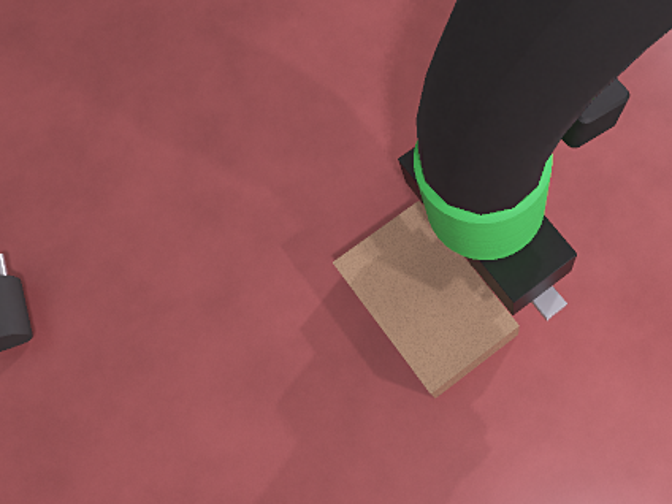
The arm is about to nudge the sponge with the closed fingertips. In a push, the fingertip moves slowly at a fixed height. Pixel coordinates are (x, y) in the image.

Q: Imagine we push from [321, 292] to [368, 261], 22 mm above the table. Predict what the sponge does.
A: It slides, and turns clockwise by about 20° (seen from above).
